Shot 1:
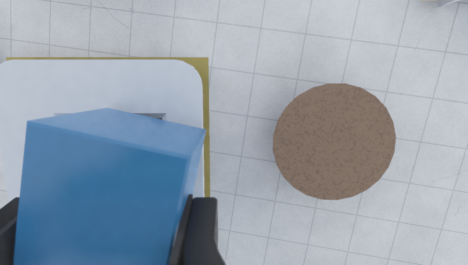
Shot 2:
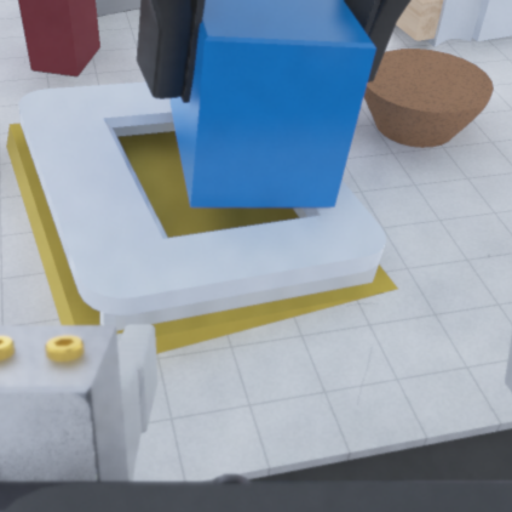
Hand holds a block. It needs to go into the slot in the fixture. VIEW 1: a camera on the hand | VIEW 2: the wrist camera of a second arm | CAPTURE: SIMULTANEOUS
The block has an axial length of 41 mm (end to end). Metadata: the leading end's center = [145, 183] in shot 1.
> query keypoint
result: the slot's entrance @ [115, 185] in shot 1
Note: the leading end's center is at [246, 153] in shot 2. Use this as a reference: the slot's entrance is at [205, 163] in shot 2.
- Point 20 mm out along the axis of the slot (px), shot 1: [89, 208]
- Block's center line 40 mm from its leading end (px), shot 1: [95, 241]
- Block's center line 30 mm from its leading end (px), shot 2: [262, 42]
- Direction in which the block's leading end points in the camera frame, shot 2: [-0.11, 0.71, 0.70]

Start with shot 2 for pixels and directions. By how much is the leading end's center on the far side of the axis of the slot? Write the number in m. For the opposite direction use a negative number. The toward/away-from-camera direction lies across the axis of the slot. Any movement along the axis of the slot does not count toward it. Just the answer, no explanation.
0.0061

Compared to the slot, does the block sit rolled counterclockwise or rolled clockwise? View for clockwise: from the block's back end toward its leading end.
Clockwise

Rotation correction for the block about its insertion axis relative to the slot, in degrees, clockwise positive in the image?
-12
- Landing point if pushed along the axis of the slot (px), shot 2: [245, 156]
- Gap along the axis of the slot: 0.0008 m

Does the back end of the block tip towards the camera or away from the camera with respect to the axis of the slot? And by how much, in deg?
0°
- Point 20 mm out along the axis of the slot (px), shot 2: [213, 92]

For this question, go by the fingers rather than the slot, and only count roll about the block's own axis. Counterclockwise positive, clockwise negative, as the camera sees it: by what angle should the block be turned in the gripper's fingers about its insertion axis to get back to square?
12°

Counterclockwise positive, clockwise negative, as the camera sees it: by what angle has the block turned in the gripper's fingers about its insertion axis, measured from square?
-12°
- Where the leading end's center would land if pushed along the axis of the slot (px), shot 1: [146, 182]
